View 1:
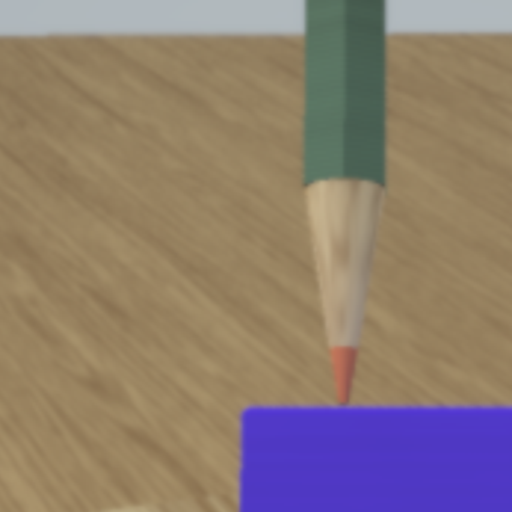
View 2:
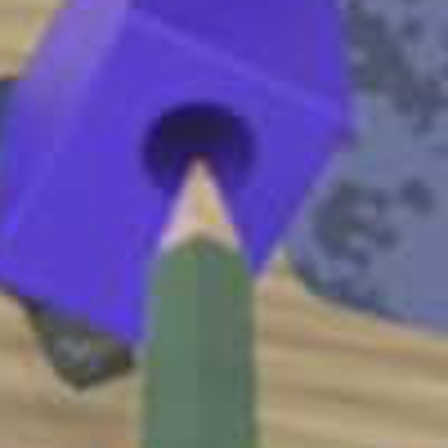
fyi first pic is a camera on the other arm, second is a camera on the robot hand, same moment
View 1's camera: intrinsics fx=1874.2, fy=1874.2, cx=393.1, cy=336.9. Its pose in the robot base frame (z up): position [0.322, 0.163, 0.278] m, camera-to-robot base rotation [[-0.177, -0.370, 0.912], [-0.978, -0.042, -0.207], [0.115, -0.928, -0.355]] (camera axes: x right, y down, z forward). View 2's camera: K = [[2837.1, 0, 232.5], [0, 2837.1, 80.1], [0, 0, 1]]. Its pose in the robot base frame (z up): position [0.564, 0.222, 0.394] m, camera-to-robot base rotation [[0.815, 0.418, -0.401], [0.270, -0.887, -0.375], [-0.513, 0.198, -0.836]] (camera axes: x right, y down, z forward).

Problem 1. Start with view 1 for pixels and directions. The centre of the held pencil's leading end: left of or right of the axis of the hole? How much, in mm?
0.0 mm

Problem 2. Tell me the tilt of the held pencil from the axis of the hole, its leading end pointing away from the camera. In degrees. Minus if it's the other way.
0
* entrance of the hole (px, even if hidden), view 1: (343, 425)
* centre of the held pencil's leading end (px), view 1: (343, 403)
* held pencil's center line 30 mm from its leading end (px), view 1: (345, 88)
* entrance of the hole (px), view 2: (199, 156)
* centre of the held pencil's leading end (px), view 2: (199, 167)
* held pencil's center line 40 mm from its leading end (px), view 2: (200, 425)
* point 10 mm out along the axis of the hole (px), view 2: (199, 211)
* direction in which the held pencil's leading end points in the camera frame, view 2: [-0.01, -0.39, 0.92]
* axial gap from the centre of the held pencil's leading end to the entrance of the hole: 2.0 mm
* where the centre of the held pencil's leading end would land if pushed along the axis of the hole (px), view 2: (199, 156)
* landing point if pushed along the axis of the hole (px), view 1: (343, 425)
